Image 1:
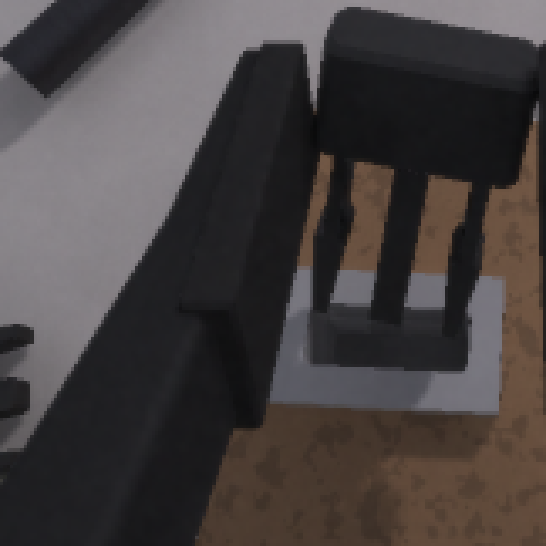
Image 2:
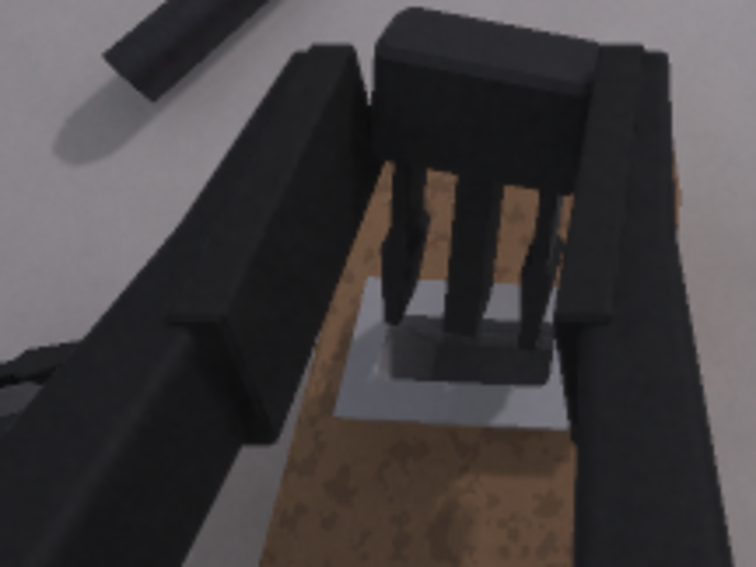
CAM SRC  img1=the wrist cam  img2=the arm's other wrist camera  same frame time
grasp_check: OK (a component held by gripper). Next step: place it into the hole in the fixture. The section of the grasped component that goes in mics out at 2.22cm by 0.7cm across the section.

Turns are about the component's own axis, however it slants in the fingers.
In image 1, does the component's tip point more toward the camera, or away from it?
Away

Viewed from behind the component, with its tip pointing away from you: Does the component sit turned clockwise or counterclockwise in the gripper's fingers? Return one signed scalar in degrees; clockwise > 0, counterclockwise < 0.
4

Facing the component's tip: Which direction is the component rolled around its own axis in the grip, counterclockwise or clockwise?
Counterclockwise
